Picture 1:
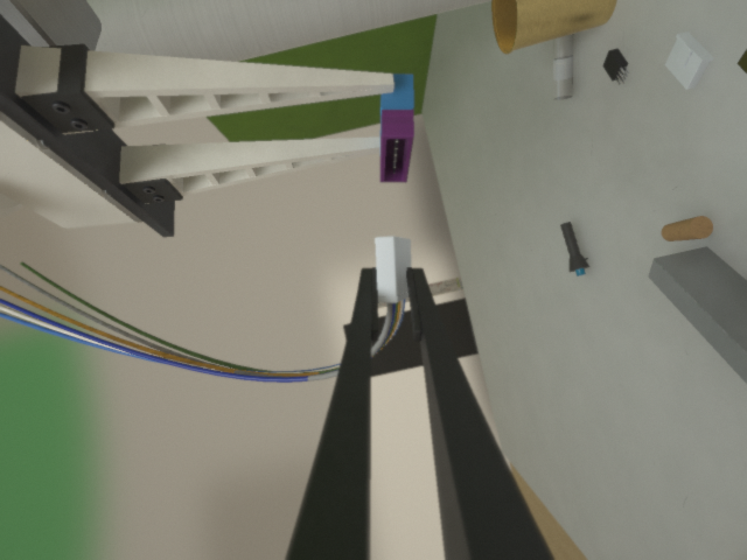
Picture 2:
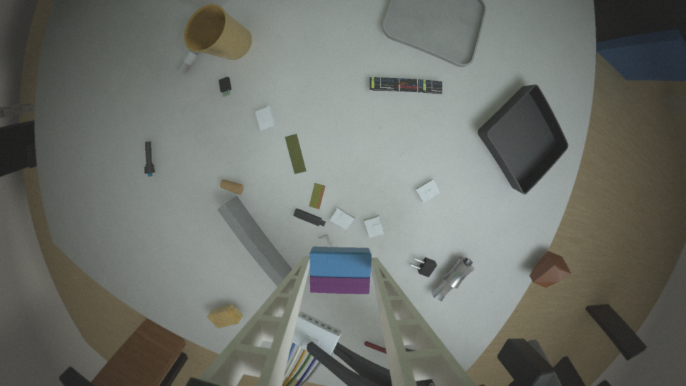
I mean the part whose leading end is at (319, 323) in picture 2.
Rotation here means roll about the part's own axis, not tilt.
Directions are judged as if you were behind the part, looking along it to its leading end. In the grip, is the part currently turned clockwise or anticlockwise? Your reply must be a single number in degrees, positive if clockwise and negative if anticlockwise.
-16
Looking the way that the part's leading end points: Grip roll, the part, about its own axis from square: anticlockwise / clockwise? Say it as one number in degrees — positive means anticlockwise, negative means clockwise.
16
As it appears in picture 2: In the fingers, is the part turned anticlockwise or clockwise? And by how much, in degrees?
16 degrees clockwise
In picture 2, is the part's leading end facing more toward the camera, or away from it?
toward
